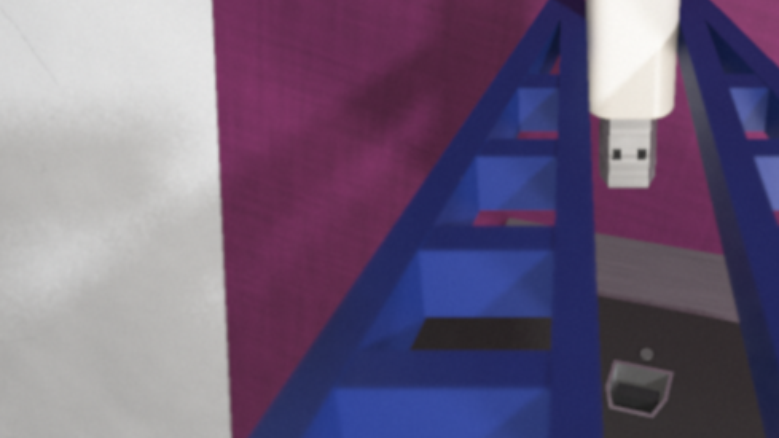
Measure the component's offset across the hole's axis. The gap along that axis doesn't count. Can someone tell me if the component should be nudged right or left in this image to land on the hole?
It should be nudged right.
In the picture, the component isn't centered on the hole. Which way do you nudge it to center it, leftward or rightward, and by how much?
Rightward, 1.6 mm
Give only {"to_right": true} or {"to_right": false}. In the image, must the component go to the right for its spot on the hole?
{"to_right": true}
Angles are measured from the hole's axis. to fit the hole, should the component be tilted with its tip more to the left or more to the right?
right
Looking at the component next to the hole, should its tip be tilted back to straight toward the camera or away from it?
Its tip should be tilted back away from the camera.
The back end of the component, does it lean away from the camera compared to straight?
Yes
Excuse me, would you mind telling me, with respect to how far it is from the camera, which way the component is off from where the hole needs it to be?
Too far from the camera
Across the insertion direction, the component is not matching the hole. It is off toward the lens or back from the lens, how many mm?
Back from the lens, 11.0 mm.
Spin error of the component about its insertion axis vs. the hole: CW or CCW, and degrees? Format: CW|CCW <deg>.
CCW 16
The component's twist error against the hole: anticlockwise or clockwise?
The twist error is anticlockwise.
